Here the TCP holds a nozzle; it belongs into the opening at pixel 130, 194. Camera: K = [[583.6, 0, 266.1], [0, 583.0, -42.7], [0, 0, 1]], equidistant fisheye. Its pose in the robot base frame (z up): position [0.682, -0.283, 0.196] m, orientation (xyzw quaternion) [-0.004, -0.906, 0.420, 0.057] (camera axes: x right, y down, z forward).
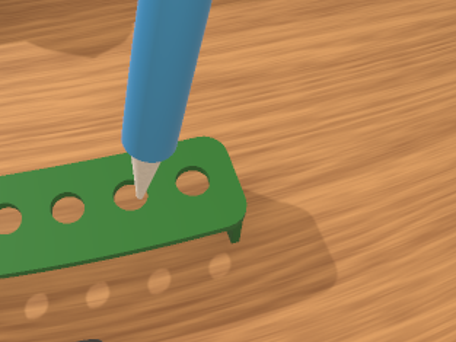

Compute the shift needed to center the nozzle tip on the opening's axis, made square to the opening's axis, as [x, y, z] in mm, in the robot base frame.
[6.1, -14.0, 0.0]
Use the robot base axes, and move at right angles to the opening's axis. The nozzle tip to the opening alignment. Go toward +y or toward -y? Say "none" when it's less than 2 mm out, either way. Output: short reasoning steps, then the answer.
Move to the right ≈ -2.7 mm, along [-0.97, -0.24, 0.00]
Move further from the camera ≈ 15.1 mm, along [0.24, -0.97, 0.00]
y: -2.7 × -0.24 + 15.1 × -0.97 = -14.0 mm
So: -y
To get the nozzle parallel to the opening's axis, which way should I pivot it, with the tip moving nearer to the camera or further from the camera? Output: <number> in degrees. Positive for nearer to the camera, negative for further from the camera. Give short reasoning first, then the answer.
Tip at (139, 196)
50 mm back along its center line: (160, 74)
If it were straight, that would be at (122, 82)
The difference has a component of 5.0 px further from the camera
At about 4.0 px/mm, that's 5.0 / 4.0 = 1.2 mm
Its top leans asin(1.2 / 50) = 1° that way, so its tip points nearer to the camera
So: -1
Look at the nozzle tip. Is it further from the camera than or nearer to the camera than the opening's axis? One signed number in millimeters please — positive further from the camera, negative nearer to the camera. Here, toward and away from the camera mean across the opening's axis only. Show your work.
Tip at (139, 196), opening at (130, 194)
Gap along the axis ≈ 28.1 mm
Pushed straight in, it lands at (147, 236)
Its miss has a component of 43.3 px nearer to the camera
Scale that way ≈ 2.88 px/mm
Offset = 43.3 / 2.88 = 15.0 mm
So: -15.0
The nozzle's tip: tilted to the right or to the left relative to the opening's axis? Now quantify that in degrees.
9° left
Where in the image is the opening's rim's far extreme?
(127, 179)
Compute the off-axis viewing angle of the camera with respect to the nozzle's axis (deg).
30
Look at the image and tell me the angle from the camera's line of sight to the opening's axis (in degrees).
27
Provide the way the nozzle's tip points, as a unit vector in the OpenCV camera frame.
[-0.24, 0.79, 0.57]
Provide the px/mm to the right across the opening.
3.1
